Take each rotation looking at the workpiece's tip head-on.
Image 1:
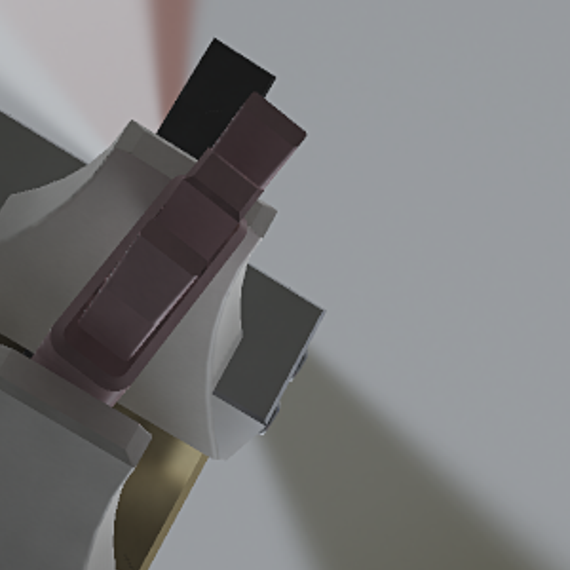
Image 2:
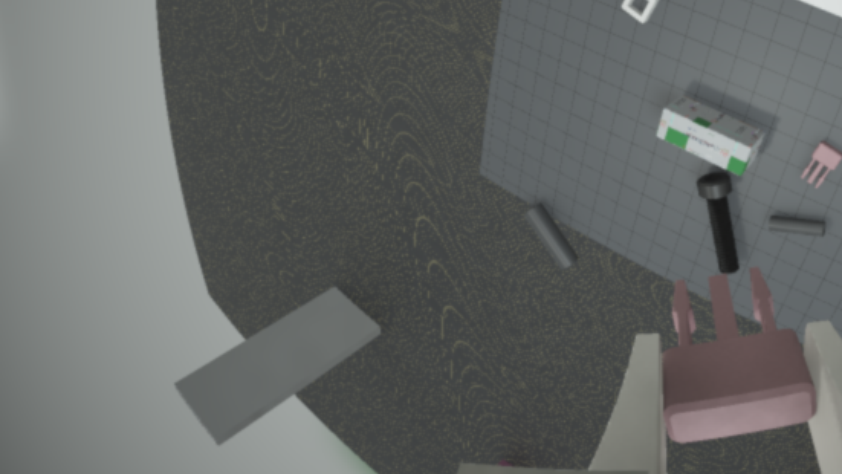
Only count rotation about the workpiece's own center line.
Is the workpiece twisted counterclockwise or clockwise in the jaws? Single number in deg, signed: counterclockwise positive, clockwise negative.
-7
